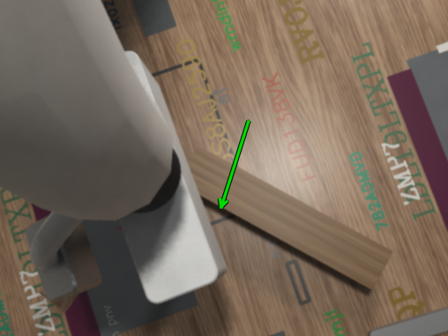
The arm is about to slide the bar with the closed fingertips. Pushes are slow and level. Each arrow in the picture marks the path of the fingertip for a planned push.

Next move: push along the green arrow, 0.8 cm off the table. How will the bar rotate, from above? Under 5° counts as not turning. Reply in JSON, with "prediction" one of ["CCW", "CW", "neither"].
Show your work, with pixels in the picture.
The push goes from [248, 121] to [221, 207].
In the picture, it goes mostly down.
The center of mass is at [283, 217].
The push's line passes left of the center of mass.
Pushing down, left of the center of mass, turns it counterclockwise.
Answer: {"prediction": "CCW"}
